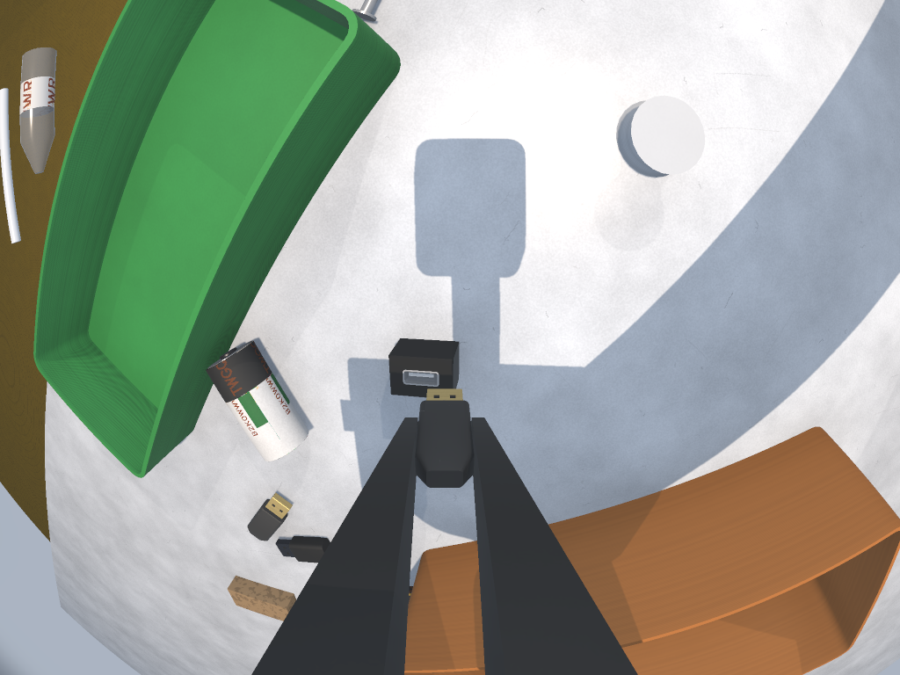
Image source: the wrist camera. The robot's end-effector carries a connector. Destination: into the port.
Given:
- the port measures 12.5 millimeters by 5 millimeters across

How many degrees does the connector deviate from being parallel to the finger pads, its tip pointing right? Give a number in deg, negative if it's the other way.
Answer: 0
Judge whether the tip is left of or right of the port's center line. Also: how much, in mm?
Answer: Right, 10 mm
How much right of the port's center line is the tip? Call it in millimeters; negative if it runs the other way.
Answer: 10
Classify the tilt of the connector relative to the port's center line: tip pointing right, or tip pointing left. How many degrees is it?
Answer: Left, 8°
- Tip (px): (444, 394)
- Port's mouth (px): (420, 378)
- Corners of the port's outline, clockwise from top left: (404, 371), (437, 373), (437, 385), (404, 382)
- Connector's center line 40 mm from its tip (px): (444, 466)
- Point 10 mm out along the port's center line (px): (414, 390)
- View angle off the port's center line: 29°
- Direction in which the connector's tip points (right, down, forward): [0.00, -0.37, 0.93]
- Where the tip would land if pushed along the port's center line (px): (449, 380)
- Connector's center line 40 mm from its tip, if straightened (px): (421, 465)
